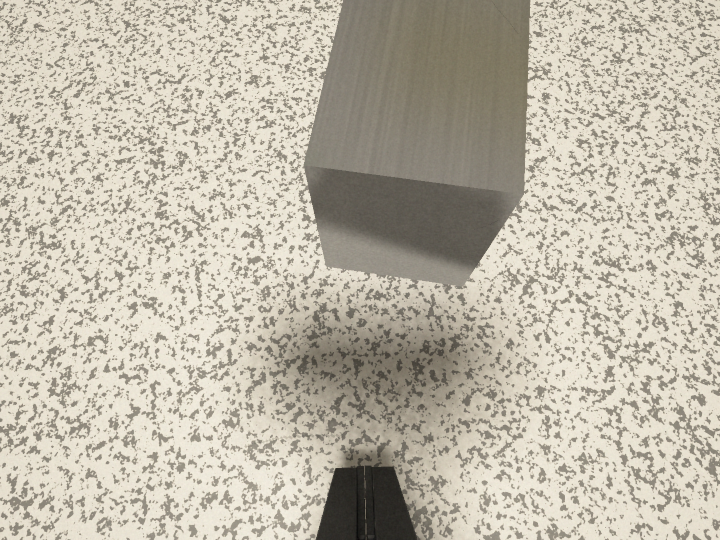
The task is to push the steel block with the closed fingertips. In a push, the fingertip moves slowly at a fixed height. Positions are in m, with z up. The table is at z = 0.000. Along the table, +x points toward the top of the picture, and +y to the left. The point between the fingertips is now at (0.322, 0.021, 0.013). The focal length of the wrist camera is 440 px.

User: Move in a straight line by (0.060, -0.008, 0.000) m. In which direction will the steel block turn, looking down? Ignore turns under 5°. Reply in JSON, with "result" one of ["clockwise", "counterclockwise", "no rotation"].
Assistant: {"result": "no rotation"}
